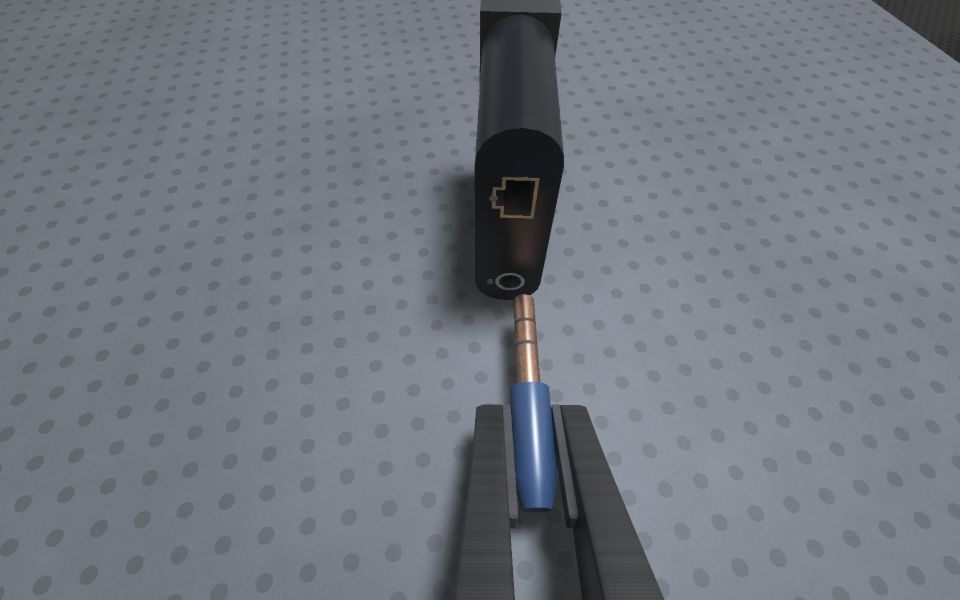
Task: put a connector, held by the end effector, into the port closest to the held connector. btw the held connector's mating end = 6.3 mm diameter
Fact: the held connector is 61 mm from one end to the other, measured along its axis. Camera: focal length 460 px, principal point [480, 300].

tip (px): [523, 297]
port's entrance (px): [510, 281]
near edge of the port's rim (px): [509, 275]
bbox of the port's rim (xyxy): [498, 275, 521, 288]
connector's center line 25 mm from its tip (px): [528, 372]
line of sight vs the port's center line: 55°
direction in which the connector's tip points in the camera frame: [0.00, -0.84, 0.55]
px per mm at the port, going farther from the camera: 1.8
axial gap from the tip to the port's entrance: 5.8 mm
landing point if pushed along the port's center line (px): [523, 282]
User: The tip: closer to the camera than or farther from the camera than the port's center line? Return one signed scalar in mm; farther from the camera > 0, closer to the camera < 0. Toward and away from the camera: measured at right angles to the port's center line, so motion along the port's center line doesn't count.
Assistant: 0.5
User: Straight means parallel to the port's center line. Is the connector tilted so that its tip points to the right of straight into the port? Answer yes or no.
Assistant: no
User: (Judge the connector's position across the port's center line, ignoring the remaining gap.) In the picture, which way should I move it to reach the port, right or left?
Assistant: left
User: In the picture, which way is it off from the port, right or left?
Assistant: right
